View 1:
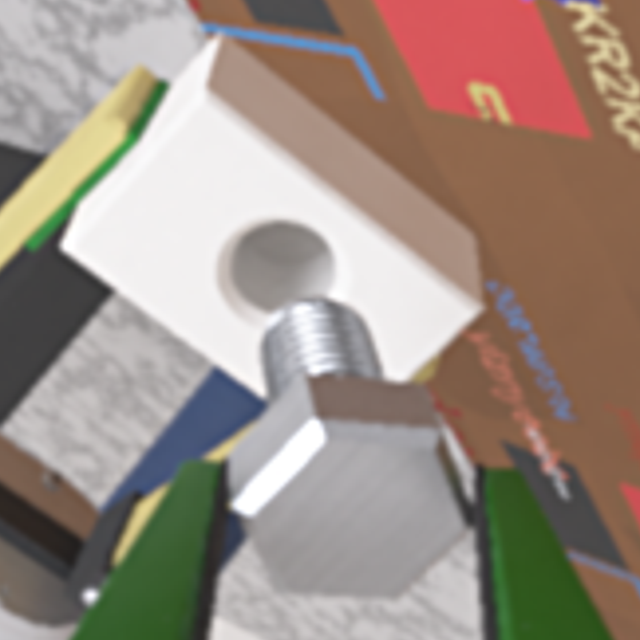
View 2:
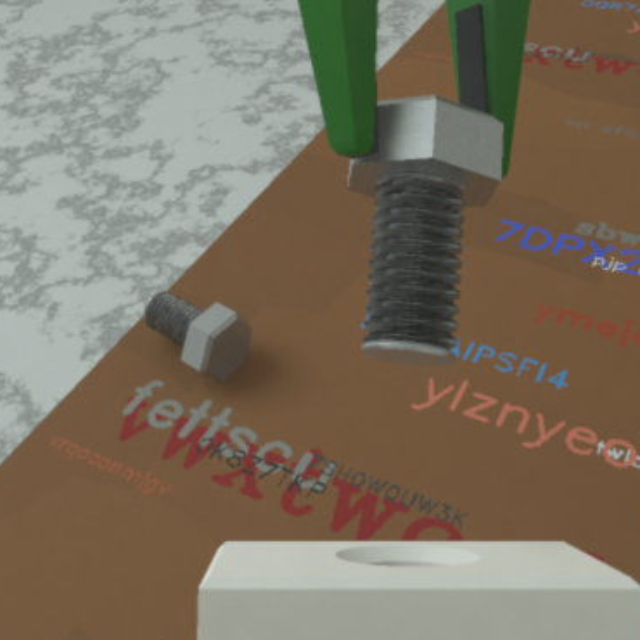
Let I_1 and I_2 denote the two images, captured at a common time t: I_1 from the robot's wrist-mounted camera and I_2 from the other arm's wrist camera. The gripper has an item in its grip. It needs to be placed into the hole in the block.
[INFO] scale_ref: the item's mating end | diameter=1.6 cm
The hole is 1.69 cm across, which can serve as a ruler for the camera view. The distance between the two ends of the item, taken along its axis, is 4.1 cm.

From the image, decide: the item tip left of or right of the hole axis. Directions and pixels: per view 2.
right
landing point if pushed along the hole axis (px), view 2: (415, 548)
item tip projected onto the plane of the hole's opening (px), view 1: (322, 253)
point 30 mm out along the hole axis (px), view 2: (399, 341)
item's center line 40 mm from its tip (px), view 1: (358, 518)
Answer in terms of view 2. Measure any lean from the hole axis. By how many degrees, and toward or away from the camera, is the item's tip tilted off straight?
7 degrees, toward the camera.
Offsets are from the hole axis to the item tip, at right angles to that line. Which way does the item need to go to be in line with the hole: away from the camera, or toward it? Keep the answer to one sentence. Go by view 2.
It needs to go toward the camera.
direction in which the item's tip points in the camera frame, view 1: [-0.13, -0.38, 0.92]
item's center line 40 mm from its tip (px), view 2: (425, 128)
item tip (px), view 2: (408, 357)
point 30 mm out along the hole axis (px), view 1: (269, 376)
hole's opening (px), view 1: (282, 275)
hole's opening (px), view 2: (406, 555)
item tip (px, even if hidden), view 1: (315, 344)
